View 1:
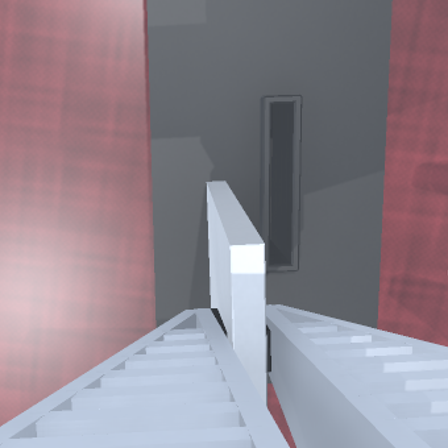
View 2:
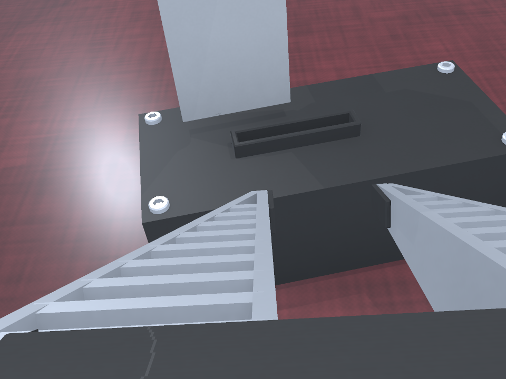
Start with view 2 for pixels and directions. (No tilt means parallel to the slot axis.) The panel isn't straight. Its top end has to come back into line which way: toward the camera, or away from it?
toward

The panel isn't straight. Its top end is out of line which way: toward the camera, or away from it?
away

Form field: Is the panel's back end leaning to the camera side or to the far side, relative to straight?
The back end leans 2° to the far side.

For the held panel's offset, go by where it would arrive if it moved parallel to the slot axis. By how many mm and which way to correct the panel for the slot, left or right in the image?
19 mm right

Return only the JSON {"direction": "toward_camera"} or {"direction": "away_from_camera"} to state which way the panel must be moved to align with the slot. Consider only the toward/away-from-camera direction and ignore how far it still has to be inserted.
{"direction": "toward_camera"}

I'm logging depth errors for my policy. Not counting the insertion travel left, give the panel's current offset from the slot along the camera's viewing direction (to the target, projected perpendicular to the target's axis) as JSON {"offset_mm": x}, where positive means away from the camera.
{"offset_mm": 13}
